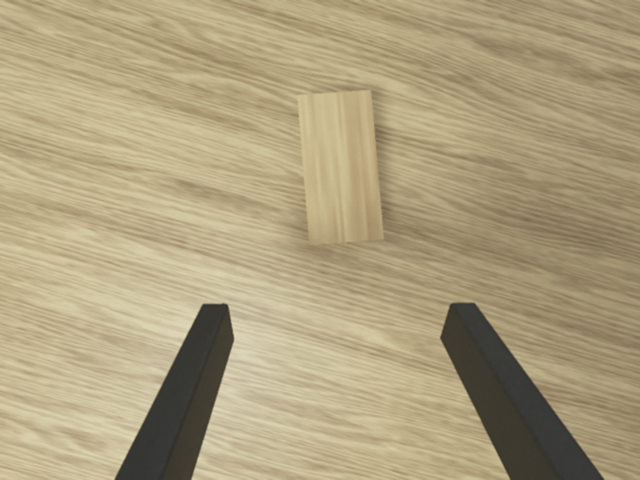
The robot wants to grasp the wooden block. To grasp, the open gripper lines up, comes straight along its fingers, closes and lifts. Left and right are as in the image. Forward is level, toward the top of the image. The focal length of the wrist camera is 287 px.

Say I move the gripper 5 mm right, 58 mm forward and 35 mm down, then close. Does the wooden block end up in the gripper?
No

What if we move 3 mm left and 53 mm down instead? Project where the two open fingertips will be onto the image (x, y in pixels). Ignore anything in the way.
[254, 295] and [396, 295]

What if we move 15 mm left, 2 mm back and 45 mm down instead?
[227, 302] and [377, 301]

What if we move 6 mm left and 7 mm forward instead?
[217, 301] and [427, 300]

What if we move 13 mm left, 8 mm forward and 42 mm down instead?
[230, 283] and [382, 283]
